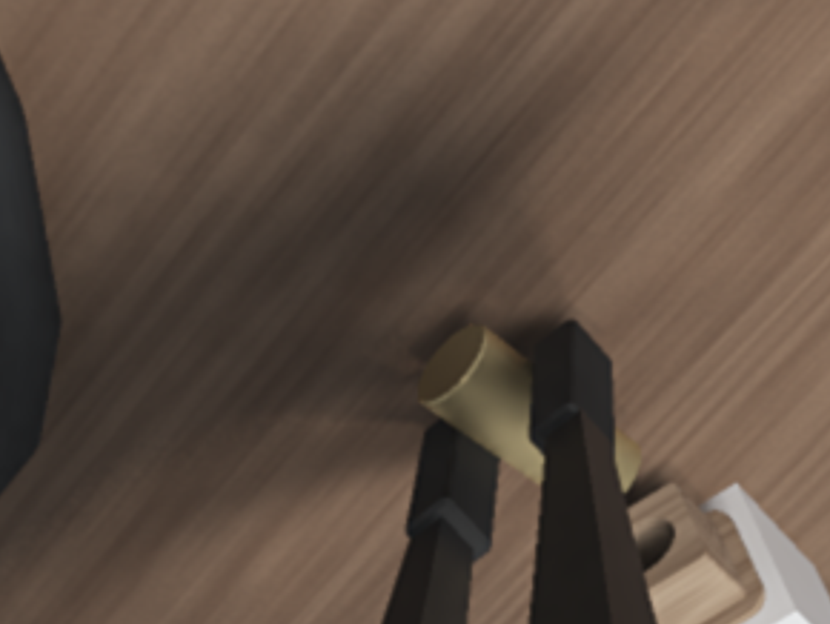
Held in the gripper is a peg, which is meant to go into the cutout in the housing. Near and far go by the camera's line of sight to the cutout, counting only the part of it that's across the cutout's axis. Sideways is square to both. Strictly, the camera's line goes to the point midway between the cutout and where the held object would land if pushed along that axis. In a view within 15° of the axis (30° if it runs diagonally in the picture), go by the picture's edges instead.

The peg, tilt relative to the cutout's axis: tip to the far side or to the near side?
near side
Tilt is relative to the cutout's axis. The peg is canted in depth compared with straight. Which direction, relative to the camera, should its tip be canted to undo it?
Away from the camera
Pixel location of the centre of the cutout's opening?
(637, 549)
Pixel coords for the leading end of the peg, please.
(610, 479)
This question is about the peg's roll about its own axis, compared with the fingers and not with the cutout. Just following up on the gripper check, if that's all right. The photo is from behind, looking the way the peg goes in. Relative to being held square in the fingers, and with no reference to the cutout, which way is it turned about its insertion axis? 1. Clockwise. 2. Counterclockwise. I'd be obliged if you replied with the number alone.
2
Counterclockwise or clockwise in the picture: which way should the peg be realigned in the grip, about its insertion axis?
clockwise
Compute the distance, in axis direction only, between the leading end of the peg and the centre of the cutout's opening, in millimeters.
12.1
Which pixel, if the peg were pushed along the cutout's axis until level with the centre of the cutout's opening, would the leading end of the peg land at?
(655, 523)
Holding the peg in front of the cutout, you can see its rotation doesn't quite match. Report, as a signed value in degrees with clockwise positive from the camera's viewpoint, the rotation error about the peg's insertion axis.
-18 degrees
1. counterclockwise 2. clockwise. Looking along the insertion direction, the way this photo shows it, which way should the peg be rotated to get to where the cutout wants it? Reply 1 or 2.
2
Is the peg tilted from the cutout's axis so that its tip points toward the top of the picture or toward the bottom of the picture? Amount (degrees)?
5 degrees up
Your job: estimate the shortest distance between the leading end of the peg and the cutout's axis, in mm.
3.8
